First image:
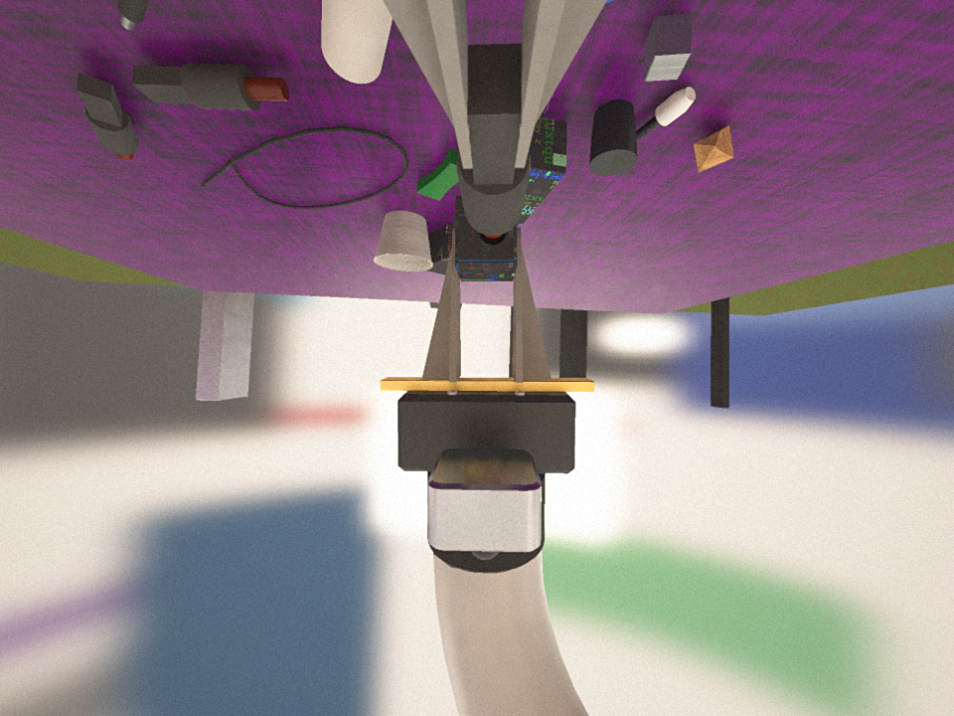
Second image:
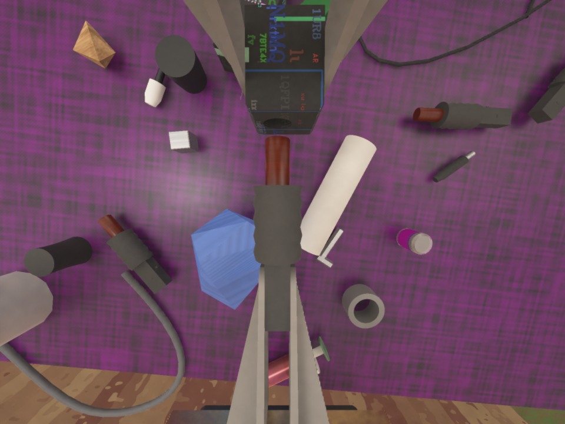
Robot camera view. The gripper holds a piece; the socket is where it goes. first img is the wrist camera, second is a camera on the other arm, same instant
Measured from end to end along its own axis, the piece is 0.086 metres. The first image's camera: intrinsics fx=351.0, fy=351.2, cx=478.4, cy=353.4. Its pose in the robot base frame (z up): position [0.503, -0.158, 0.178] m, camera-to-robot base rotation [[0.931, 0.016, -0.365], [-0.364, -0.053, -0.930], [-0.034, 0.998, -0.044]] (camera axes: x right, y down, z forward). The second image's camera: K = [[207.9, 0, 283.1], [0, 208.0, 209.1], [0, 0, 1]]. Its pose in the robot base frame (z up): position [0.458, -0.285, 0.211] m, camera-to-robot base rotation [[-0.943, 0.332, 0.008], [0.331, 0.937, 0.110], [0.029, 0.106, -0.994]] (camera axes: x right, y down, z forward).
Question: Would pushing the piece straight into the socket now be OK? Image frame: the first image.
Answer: Yes. It's lined up and straight, so slide it straight in.
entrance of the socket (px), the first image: [492, 231]
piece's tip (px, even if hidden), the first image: [492, 226]
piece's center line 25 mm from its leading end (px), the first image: [493, 202]
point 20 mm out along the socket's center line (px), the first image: [493, 214]
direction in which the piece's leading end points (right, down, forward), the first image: [0.04, -0.01, 1.00]
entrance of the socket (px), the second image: [277, 123]
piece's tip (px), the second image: [277, 139]
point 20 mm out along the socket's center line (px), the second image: [277, 168]
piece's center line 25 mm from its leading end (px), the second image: [277, 194]
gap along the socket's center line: 6.9 mm
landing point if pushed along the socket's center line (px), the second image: [277, 123]
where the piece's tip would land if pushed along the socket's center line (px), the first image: [492, 231]
